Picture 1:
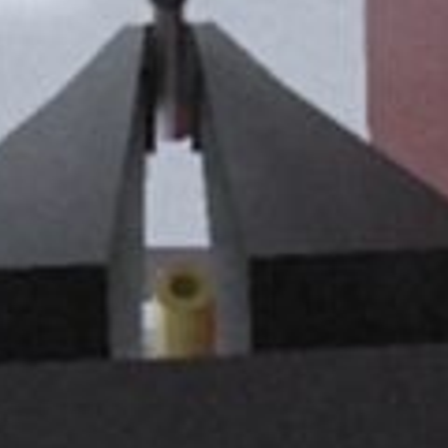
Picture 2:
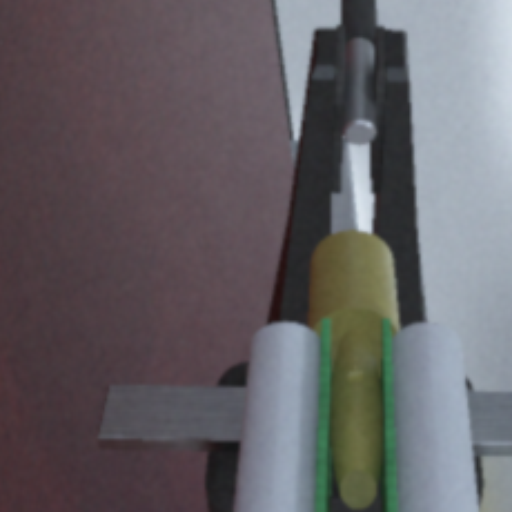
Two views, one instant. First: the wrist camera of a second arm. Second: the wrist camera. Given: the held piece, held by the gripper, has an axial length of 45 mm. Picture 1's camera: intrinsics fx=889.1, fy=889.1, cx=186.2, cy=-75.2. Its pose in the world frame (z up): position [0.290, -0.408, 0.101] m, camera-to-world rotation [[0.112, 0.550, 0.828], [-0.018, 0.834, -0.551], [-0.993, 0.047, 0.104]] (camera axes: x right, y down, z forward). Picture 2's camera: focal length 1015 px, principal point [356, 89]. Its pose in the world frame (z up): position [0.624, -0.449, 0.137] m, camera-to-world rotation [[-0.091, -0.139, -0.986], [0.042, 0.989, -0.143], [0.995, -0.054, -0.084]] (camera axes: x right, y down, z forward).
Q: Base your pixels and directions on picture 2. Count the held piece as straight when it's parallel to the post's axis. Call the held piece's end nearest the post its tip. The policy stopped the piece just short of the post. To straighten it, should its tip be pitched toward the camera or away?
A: Its tip should be pitched toward the camera.
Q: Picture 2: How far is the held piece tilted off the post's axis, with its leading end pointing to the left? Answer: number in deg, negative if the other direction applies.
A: 1.1
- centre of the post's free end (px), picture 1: [173, 138]
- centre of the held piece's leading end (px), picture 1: [184, 286]
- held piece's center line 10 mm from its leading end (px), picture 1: [185, 322]
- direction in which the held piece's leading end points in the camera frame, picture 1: [-0.01, -0.90, -0.44]
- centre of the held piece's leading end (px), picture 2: [351, 264]
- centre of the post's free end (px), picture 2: [359, 134]
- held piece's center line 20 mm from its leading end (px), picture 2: [354, 346]
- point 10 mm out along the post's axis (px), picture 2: [359, 173]
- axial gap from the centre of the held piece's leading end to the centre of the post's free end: 0.0305 m
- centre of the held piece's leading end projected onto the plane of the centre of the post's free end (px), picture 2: [352, 134]
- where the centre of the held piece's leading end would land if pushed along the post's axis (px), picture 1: [179, 138]
